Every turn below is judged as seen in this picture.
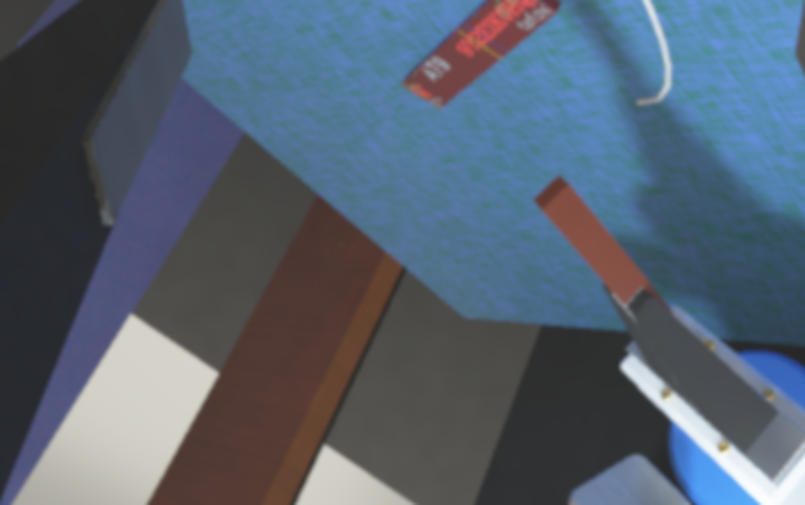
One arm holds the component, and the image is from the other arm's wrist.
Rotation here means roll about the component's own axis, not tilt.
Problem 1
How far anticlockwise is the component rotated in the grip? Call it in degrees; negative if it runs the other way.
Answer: -4
